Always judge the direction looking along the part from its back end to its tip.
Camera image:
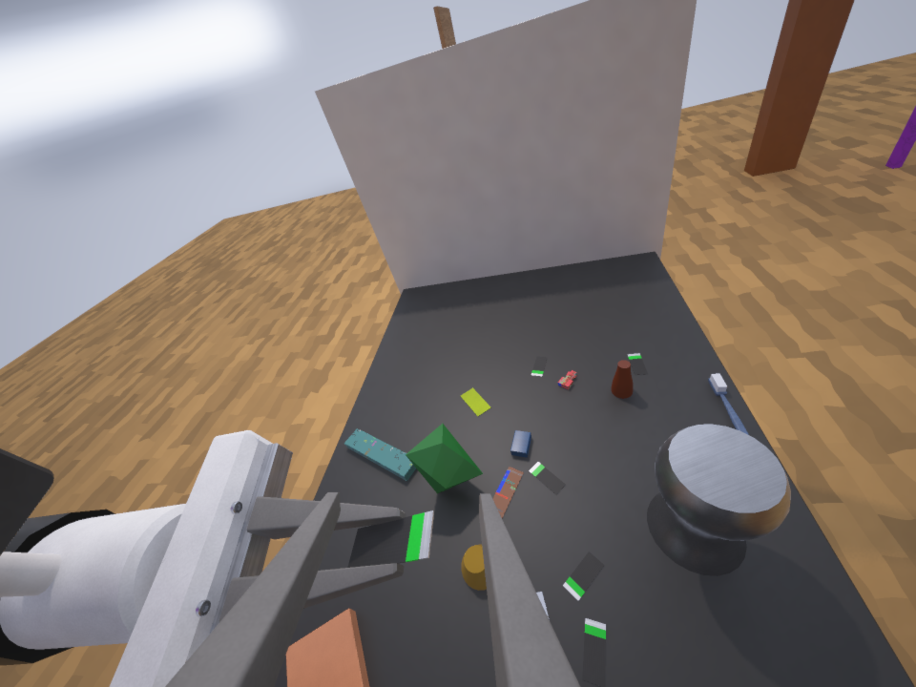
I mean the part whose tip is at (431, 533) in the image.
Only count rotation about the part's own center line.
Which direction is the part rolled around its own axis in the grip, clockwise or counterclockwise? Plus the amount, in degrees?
12° counterclockwise
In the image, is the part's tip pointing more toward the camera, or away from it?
Toward
